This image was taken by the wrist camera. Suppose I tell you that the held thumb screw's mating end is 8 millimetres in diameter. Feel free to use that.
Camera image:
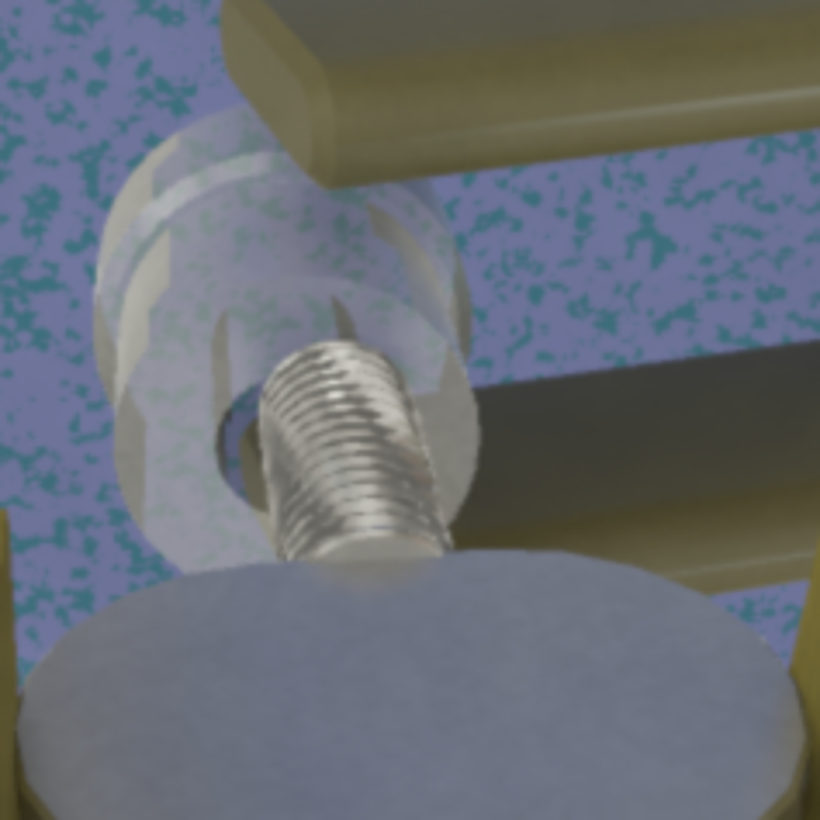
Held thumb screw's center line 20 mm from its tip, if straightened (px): (366, 611)
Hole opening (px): (295, 446)
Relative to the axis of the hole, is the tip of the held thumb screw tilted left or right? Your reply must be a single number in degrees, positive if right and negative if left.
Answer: -1
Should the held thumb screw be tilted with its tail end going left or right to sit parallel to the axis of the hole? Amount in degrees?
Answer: 1 deg left
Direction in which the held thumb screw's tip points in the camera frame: [-0.03, -0.57, 0.82]
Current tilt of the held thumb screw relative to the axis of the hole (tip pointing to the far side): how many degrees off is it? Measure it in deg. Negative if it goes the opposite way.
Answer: -4
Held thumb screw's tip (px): (334, 406)
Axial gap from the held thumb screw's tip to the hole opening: 0.4 mm
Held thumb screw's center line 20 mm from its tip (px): (380, 635)
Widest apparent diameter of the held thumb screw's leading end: 152 px
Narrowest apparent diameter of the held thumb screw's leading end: 131 px
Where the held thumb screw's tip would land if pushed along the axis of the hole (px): (333, 402)
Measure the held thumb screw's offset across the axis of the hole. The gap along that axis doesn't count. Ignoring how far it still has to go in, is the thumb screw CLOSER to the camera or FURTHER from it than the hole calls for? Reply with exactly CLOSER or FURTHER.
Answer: CLOSER
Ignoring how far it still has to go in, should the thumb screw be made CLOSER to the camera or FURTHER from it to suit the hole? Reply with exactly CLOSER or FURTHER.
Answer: FURTHER
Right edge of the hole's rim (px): (375, 435)
